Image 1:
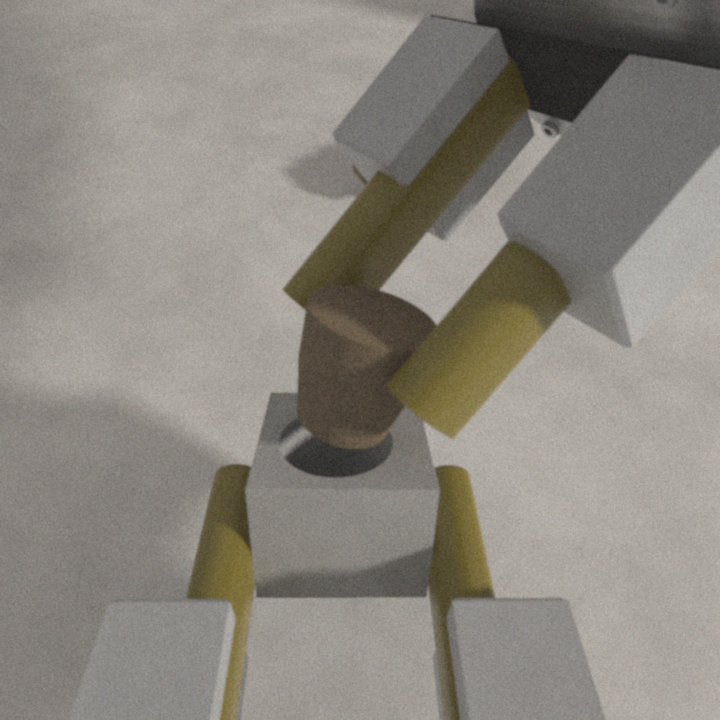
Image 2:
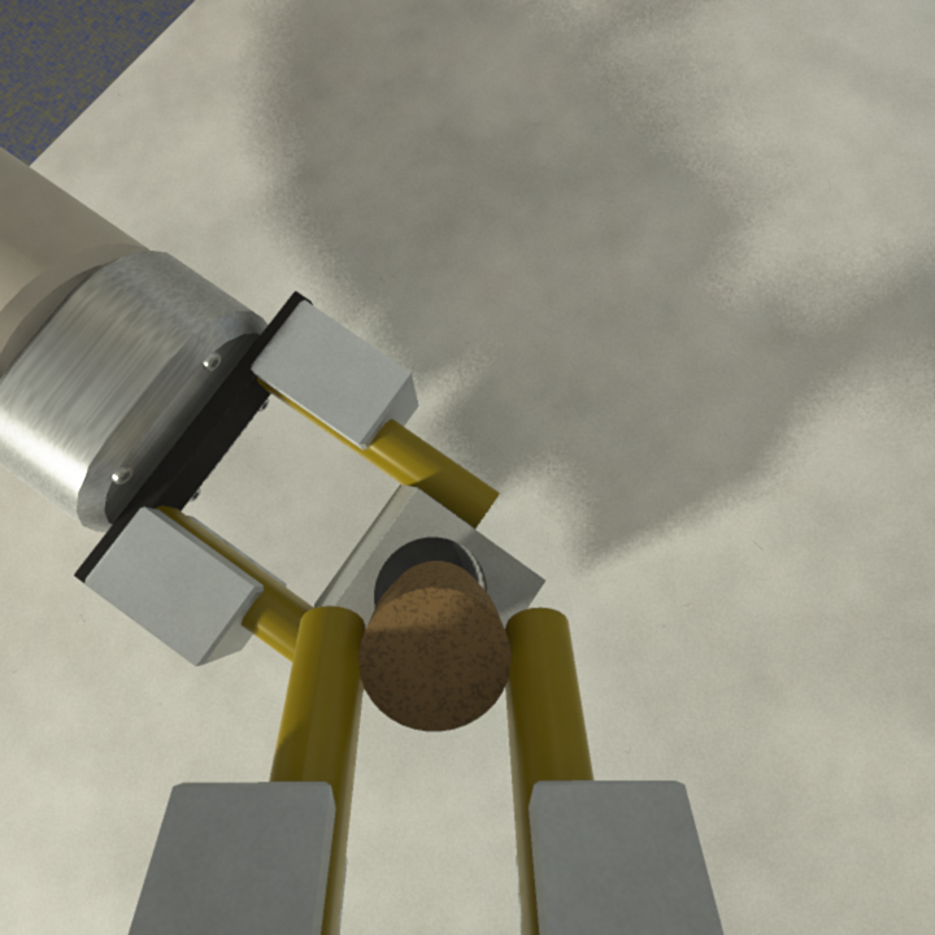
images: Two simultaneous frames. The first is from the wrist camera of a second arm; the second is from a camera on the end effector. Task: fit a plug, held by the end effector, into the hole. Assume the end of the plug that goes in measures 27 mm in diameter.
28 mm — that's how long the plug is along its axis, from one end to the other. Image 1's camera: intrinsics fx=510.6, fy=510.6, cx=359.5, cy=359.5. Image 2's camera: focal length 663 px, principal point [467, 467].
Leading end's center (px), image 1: [342, 417]
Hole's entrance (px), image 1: [336, 439]
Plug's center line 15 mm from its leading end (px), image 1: [359, 364]
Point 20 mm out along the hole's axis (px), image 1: [336, 366]
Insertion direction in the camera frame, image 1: [-0.02, 0.89, 0.46]
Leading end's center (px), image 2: [436, 607]
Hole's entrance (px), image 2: [431, 594]
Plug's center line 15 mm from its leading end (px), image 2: [435, 634]
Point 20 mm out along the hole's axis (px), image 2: [448, 612]
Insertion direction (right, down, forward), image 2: [-0.22, 0.00, 0.97]
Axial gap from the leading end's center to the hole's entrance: 5.8 mm
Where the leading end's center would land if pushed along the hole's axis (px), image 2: [431, 602]
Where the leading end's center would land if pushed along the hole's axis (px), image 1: [342, 437]

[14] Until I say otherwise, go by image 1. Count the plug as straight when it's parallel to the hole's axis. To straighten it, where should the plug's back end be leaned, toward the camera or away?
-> It should be leaned away from the camera.

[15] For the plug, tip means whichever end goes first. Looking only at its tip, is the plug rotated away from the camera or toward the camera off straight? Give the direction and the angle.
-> Away from the camera, 4°

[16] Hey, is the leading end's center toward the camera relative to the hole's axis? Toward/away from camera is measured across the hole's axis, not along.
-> No

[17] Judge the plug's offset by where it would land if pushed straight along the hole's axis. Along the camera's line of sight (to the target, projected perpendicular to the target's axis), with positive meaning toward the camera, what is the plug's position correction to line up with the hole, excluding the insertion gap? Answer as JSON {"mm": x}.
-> {"mm": 1.1}

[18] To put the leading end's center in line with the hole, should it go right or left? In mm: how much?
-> Left, 1.6 mm

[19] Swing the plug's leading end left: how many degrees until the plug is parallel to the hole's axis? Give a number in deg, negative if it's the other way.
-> -13
